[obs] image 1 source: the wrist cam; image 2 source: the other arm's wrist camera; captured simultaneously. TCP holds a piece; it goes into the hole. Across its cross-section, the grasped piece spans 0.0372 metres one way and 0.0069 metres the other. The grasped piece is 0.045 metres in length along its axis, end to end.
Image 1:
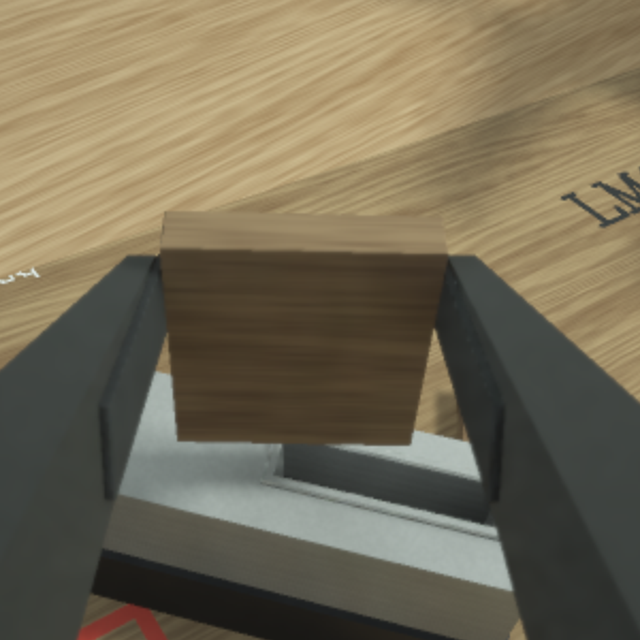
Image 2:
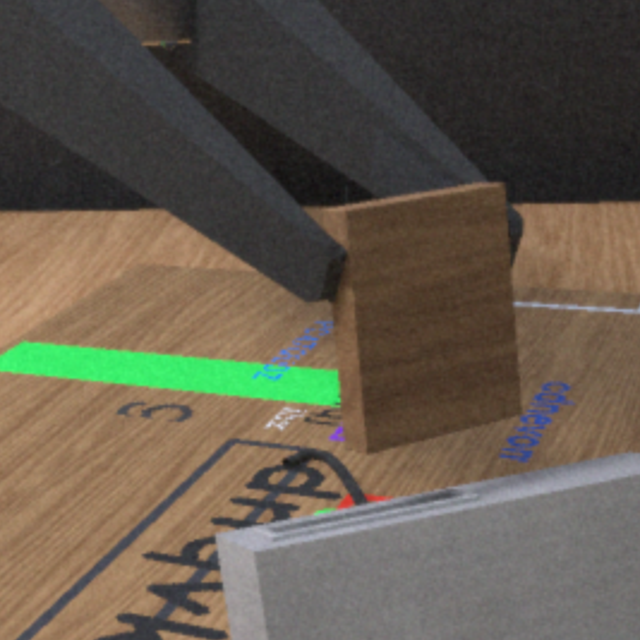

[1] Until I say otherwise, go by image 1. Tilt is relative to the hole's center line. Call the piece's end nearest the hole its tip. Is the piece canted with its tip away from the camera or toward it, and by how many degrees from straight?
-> Tip toward the camera, 9°
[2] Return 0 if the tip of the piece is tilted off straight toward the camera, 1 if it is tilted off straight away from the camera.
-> 0
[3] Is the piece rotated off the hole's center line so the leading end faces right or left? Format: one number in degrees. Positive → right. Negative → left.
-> 0
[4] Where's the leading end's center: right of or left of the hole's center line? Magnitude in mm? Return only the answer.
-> 16 mm left
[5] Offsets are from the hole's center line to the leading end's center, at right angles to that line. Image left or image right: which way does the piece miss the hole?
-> Image left
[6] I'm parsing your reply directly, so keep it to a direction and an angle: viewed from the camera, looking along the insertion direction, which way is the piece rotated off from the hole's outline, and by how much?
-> counterclockwise 13°
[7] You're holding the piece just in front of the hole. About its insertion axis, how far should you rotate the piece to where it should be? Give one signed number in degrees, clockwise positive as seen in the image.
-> +13°
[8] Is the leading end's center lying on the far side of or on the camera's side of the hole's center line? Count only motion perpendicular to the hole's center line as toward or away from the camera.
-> Far side
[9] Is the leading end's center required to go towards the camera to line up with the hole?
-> Yes
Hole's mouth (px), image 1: (387, 479)
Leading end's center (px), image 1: (294, 426)
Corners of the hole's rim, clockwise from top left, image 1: (284, 434), (501, 485), (496, 526), (273, 473)
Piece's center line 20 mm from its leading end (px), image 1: (298, 349)
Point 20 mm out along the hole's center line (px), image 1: (397, 428)
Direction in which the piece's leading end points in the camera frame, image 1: [-0.02, 0.73, 0.69]
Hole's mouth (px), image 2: (365, 510)
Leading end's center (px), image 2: (435, 431)
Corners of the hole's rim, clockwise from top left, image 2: (264, 526), (448, 490), (466, 494), (278, 532)
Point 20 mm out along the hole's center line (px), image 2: (348, 404)
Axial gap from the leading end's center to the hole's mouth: 12 mm
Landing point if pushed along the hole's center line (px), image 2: (445, 494)
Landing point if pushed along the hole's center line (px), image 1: (293, 456)
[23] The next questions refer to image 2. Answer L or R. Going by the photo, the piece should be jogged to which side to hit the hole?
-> L
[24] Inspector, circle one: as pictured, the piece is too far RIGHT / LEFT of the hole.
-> Right
